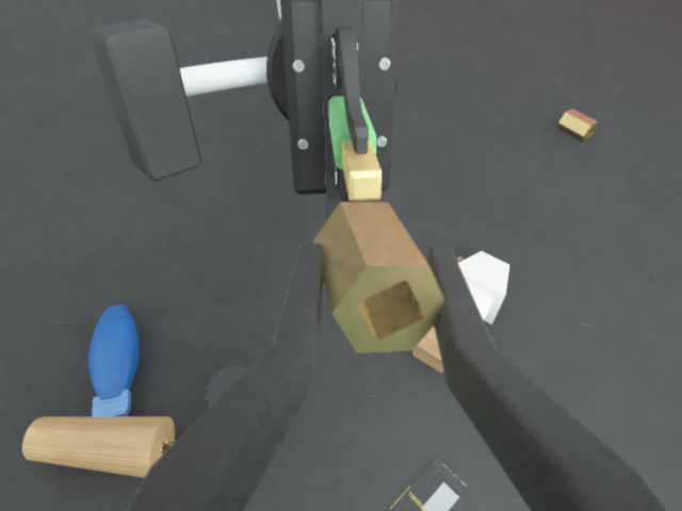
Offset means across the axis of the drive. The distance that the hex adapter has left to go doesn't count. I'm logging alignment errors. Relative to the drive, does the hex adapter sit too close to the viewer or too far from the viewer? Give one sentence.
It sits too close to the viewer.
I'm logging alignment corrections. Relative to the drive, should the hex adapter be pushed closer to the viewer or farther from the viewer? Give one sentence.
It should be pushed farther from the viewer.
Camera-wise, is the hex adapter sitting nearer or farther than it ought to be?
nearer
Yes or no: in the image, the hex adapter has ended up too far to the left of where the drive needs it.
Yes
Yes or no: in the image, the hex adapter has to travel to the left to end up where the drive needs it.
No
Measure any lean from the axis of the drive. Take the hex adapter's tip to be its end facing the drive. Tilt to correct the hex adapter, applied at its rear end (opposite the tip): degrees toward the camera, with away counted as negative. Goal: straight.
-3.7°
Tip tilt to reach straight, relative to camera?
3.7° toward the camera.
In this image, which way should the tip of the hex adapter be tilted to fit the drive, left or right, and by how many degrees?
Right, 6.1 degrees
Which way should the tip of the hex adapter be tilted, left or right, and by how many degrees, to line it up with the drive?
Right, 6.1 degrees
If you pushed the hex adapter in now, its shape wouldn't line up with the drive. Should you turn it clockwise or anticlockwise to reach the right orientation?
Turn it clockwise.
